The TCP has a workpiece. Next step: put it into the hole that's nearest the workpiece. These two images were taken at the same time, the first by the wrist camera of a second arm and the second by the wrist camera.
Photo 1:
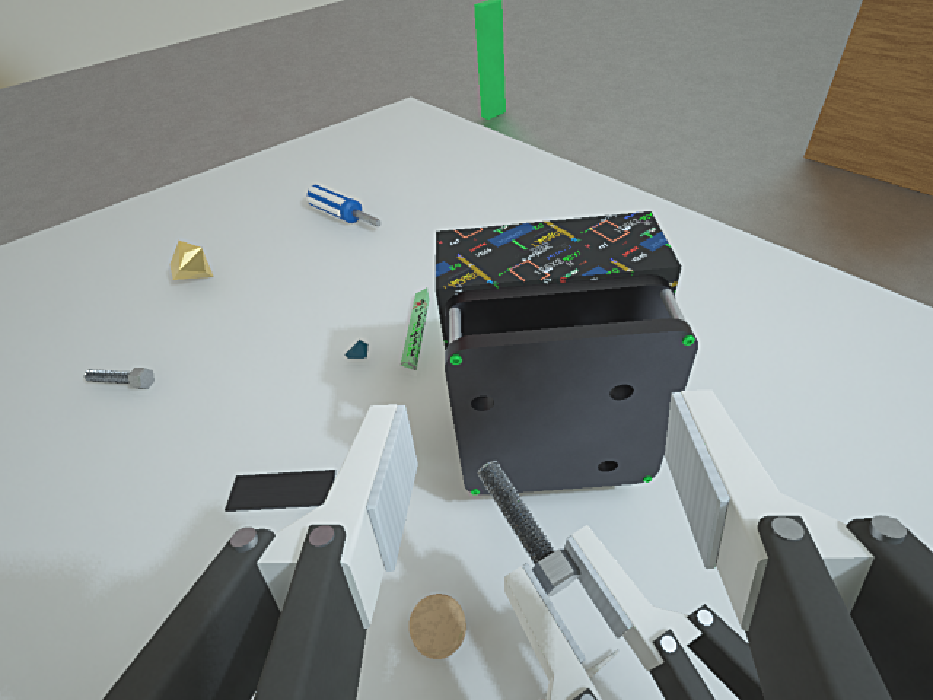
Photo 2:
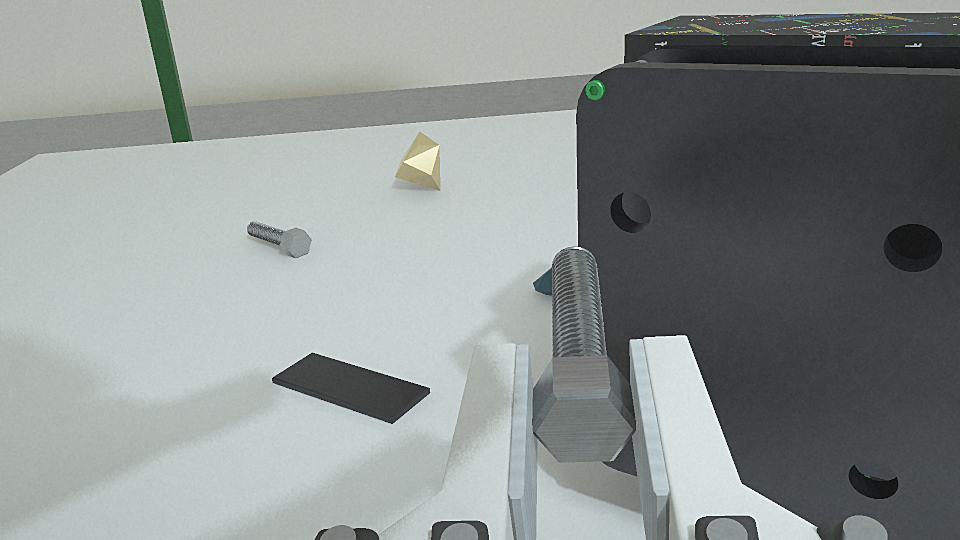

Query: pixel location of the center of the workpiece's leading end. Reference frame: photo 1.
[487, 467]
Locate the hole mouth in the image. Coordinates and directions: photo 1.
[482, 403]
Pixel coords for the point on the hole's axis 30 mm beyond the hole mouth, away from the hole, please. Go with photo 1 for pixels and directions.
[486, 459]
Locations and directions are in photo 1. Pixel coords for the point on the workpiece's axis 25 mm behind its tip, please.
[520, 519]
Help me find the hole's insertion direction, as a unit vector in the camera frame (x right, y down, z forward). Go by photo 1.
[-0.03, -0.70, 0.71]
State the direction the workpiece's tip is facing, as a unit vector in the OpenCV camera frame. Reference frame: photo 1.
[-0.49, -0.68, 0.55]
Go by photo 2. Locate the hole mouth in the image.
[630, 212]
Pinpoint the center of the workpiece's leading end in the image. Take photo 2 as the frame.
[574, 264]
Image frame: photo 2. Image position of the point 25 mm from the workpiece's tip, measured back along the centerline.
[578, 331]
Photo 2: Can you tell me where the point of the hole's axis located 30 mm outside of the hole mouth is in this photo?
[579, 254]
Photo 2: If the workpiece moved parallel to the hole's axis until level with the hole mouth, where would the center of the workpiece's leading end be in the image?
[630, 217]
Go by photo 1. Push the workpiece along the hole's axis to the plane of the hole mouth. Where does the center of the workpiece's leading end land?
[483, 405]
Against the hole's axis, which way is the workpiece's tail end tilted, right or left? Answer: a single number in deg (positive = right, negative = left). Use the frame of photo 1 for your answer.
26.9
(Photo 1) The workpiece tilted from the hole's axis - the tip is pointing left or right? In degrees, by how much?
26.9 degrees left
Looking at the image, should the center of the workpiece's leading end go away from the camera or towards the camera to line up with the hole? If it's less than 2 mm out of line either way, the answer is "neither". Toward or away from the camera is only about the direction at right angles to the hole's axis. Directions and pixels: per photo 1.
neither
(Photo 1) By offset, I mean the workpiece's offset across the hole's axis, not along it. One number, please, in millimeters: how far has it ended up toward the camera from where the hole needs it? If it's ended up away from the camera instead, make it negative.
-1.4 mm
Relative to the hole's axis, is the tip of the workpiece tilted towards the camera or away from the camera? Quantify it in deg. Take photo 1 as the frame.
8.0 degrees towards
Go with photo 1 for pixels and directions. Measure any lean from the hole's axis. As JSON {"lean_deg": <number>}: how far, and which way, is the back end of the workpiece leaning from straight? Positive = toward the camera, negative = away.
{"lean_deg": -8.0}
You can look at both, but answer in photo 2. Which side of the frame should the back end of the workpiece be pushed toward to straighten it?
Left
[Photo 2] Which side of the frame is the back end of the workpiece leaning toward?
Right
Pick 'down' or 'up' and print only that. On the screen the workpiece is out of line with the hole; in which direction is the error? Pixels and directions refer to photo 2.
down
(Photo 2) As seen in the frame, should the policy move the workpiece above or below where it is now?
Above
